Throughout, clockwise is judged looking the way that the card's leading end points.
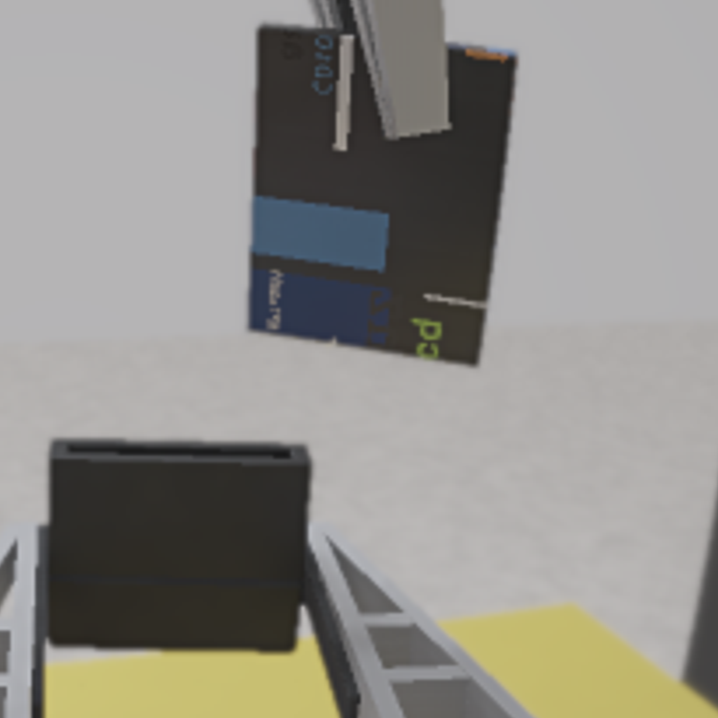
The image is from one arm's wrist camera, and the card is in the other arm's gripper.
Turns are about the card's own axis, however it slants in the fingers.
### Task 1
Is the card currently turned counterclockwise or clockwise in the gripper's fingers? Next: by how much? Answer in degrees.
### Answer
clockwise, 23 degrees
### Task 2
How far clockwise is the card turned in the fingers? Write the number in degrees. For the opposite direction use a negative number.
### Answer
23
